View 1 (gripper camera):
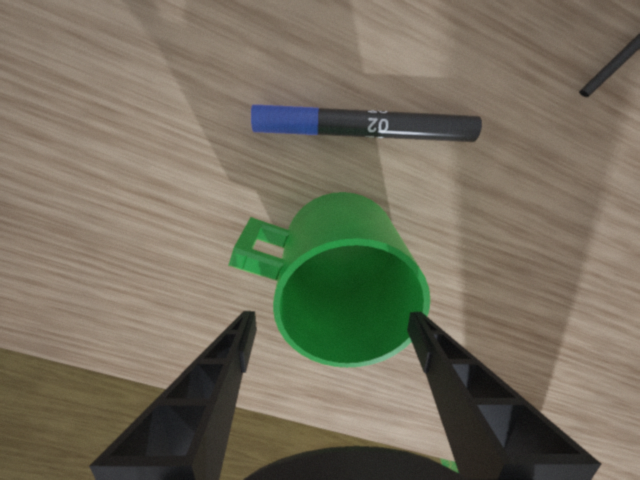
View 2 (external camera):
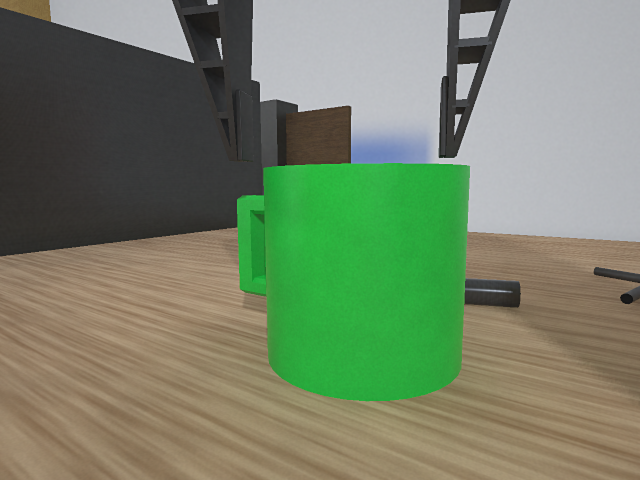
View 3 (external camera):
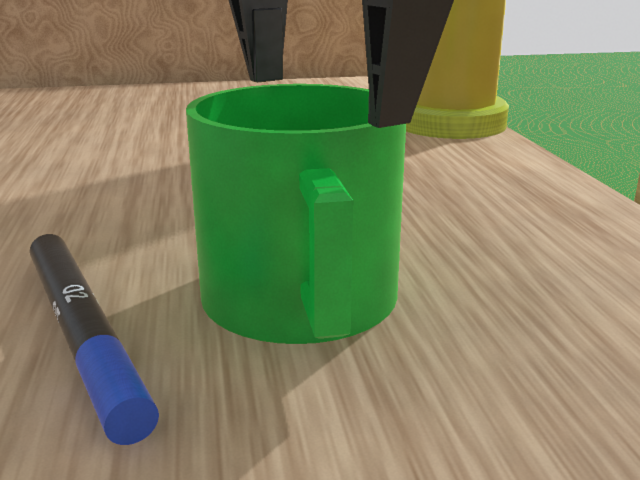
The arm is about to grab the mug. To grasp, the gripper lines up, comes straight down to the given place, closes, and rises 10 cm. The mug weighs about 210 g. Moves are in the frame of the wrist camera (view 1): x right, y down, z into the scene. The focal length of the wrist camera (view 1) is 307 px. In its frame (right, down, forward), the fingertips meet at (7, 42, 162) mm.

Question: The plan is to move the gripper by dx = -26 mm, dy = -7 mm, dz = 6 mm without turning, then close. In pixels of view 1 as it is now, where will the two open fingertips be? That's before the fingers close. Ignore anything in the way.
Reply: (210, 303) and (357, 304)

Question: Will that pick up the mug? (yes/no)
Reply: yes

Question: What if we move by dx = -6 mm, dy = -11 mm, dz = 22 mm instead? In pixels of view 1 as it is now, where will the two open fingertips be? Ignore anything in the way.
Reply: (253, 291) and (387, 292)

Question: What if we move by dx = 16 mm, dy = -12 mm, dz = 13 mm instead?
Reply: (289, 293) and (429, 294)

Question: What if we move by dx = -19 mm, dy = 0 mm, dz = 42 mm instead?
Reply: (241, 303) and (362, 304)

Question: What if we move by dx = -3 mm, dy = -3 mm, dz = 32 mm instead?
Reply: (262, 302) and (389, 303)
